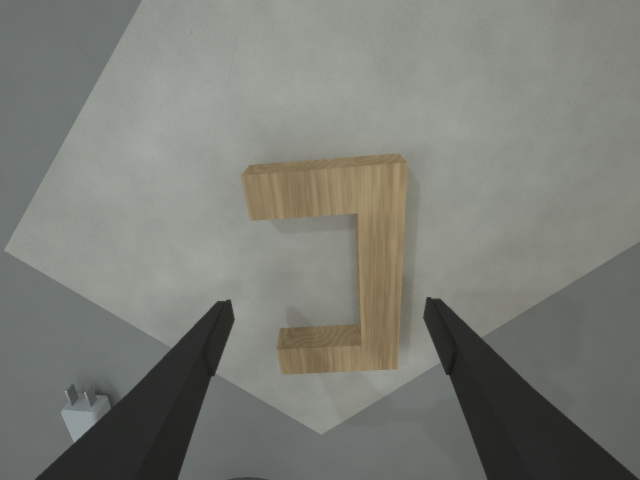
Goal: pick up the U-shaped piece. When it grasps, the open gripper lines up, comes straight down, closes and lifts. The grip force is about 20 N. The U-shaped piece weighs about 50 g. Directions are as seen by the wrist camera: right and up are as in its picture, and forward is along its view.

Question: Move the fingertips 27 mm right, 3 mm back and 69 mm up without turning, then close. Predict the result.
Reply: A finger hits the U-shaped piece on the way in.

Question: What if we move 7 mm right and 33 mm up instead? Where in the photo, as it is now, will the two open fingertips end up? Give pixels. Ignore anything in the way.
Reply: (248, 237) and (439, 234)

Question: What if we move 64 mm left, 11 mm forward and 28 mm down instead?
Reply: (111, 359) and (287, 358)

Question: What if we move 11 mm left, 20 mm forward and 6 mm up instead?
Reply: (223, 289) and (391, 287)

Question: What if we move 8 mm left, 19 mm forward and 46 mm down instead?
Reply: (227, 388) and (396, 387)
